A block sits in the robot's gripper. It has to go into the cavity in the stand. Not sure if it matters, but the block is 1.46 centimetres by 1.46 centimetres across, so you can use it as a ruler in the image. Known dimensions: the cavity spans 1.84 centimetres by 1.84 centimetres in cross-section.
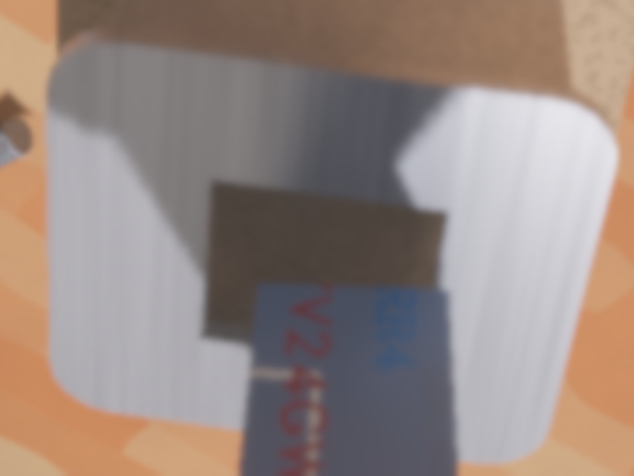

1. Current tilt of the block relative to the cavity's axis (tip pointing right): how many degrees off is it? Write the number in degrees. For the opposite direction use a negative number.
-3

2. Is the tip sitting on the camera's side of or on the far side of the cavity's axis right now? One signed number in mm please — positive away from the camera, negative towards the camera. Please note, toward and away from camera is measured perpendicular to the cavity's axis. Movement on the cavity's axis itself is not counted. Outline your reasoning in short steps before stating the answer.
Tip at x=352, y=348, cavity at x=319, y=278
Gap along the axis ≈ 2.1 mm
Pushed straight in, it lands at x=354, y=324
Its miss has a component of 41.9 px away from the camera
Scale that way ≈ 8.52 px/mm
Offset = 41.9 / 8.52 = 4.9 mm
Answer: 4.9

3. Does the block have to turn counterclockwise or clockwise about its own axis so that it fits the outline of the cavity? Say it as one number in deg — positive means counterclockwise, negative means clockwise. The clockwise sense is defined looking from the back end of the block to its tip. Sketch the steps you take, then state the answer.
Across its tip, its midline runs from x=266, y=345 to x=437, y=351
Matched to the cavity, that would run from x=267, y=341 to x=436, y=356
So it's rolled about 4° counterclockwise
Answer: -4

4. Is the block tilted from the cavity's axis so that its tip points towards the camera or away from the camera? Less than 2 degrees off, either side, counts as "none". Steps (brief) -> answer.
If it were straight, the block would be seen about 55° from end-on
It's seen about 52° from end-on
Its back end leans 55 - 52 = 3° towards the camera, so its tip points away from the camera
Answer: Away
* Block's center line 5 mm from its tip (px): x=350, y=409
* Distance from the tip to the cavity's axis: 5.8 mm
